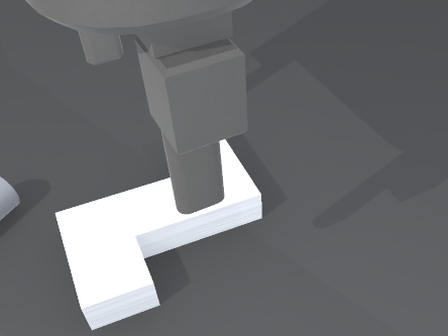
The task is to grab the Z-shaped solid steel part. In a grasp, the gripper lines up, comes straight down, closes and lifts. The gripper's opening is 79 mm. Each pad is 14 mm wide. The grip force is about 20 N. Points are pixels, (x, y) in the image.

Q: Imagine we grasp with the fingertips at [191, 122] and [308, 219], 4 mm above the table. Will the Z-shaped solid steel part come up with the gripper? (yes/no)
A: no
